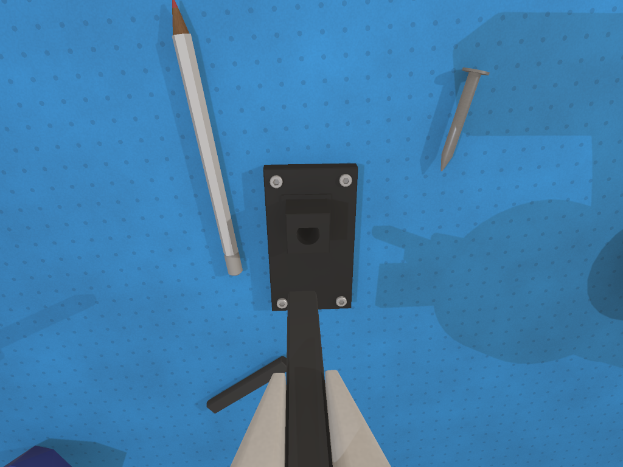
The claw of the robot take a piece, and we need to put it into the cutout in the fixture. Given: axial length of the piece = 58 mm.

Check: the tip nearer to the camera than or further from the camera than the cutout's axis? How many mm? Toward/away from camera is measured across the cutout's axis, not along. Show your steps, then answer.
Tip at (302, 296), cutout at (308, 234)
Gap along the axis ≈ 45.0 mm
Pushed straight in, it lands at (299, 233)
Its miss has a component of 1.4 px nearer to the camera
Scale that way ≈ 2.17 px/mm
Offset = 1.4 / 2.17 = 0.6 mm
Answer: nearer, 0.6 mm
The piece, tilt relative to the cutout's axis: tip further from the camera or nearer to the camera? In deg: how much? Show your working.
Tip at (302, 296)
30 mm back along its center line: (305, 378)
If it were straight, that would be at (305, 372)
The difference has a component of 6.1 px further from the camera
At about 3.19 px/mm, that's 6.1 / 3.19 = 1.9 mm
Its back end leans asin(1.9 / 30) = 4° that way, so its tip points nearer to the camera
Answer: nearer, 4°
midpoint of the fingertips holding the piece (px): (305, 387)
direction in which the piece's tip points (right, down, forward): [-0.05, -0.48, 0.87]
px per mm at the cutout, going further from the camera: 2.2
